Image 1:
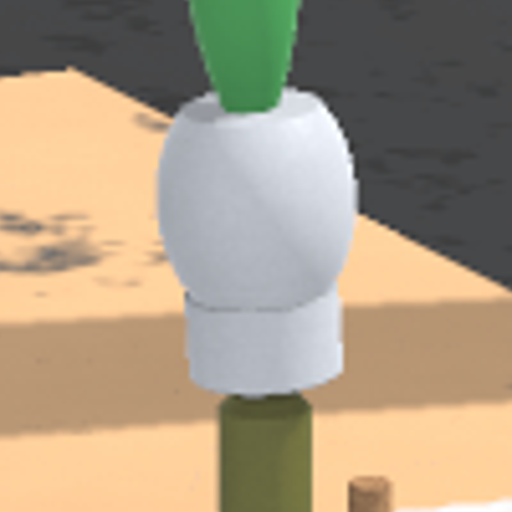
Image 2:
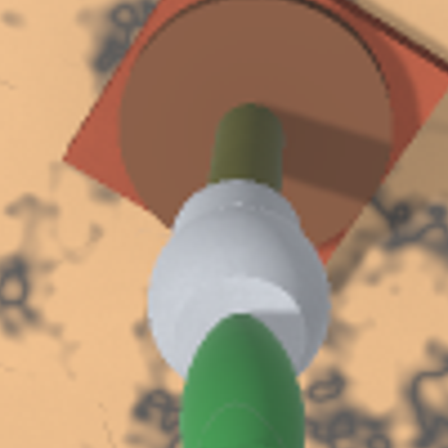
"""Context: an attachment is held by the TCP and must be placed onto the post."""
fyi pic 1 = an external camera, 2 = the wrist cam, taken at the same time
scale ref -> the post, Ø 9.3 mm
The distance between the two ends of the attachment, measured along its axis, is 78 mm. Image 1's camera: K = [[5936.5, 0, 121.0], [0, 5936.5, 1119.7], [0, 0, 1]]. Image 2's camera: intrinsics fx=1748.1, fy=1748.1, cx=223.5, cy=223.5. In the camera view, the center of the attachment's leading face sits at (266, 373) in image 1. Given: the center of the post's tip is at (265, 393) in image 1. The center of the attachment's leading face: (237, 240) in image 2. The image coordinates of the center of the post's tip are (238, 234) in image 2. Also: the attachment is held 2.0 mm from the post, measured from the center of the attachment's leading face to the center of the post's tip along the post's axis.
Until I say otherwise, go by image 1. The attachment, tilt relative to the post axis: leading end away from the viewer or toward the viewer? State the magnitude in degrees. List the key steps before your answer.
Leading end at (266, 373)
30 mm back along its center line: (248, 71)
If it were straight, that would be at (264, 70)
The difference has a component of 1.0 px toward the viewer
At about 2.44 px/mm, that's 1.0 / 2.44 = 0.4 mm
Its rear end leans asin(0.4 / 30) = 1° that way, so its leading end points away from the viewer
Answer: 1° away
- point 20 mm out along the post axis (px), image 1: (264, 192)
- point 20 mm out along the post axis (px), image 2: (231, 301)
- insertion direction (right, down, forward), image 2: [0.05, -0.35, 0.94]
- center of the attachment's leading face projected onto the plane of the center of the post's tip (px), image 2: (237, 234)
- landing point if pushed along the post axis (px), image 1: (266, 393)
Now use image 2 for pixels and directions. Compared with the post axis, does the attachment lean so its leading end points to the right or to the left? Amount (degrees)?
3° left
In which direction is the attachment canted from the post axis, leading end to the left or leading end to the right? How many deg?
3° left
